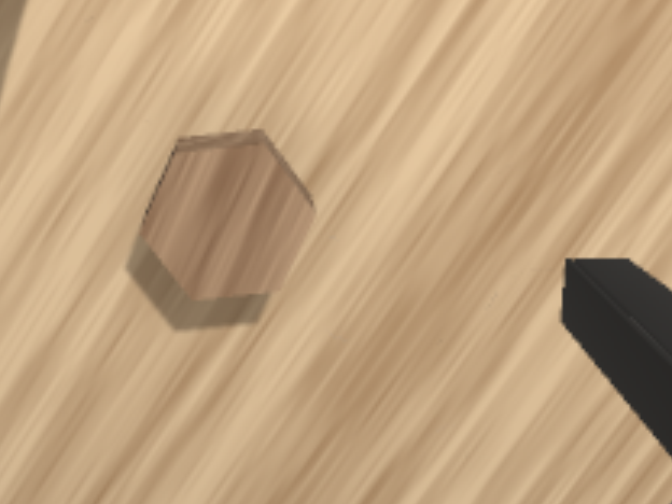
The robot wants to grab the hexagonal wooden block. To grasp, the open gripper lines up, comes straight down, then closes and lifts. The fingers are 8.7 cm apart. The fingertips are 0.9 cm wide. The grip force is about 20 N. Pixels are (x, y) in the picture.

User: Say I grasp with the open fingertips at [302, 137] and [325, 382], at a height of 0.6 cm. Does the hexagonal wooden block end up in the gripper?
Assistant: No
